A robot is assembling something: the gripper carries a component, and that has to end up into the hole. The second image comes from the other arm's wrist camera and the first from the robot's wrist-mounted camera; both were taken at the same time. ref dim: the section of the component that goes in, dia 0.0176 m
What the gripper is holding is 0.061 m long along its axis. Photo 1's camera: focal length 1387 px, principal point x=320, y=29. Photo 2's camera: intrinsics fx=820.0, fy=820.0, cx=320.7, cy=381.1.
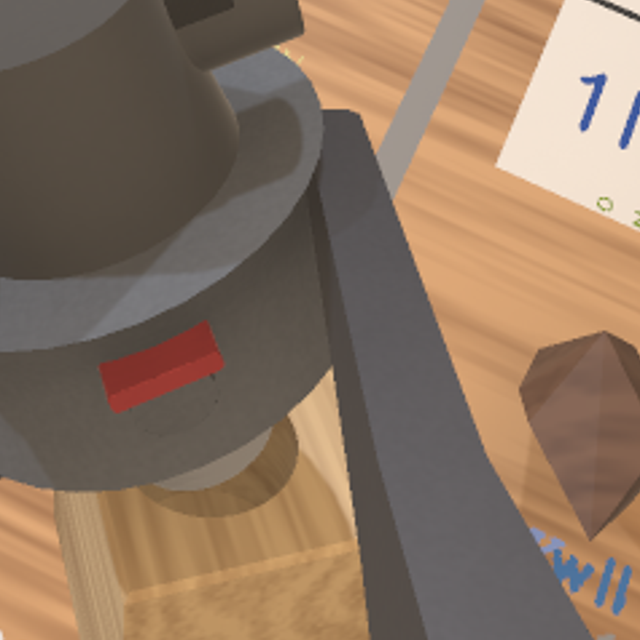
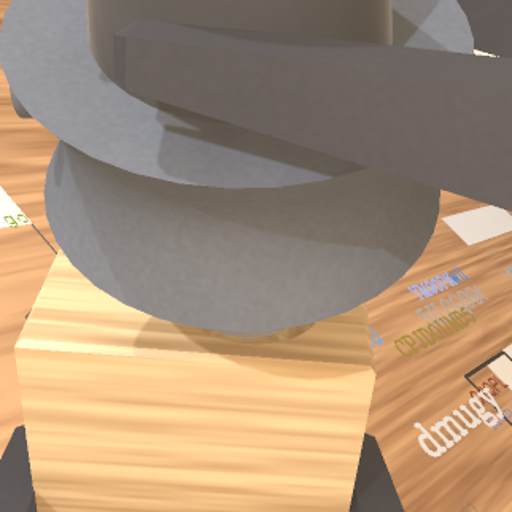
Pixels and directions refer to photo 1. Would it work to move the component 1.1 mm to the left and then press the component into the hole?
No. That move goes the wrong way. Tilt the component's back end 17.9° to the right, pivoting on its tip. Move the component 1.1 mm to the right. Then push it straight in.
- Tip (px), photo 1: x=201, y=428
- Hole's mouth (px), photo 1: x=210, y=444
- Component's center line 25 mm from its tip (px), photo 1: x=135, y=274
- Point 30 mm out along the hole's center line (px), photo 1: x=223, y=247
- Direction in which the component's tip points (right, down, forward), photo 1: [0.23, 0.80, 0.55]
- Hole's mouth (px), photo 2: x=249, y=302
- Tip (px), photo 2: x=248, y=290
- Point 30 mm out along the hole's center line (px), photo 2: x=265, y=92
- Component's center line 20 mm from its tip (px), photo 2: x=245, y=179
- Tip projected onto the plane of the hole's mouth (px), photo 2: x=247, y=306
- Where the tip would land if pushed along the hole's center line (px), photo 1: x=200, y=444
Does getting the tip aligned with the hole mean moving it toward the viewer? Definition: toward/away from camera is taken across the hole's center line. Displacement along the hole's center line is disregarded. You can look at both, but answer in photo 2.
No
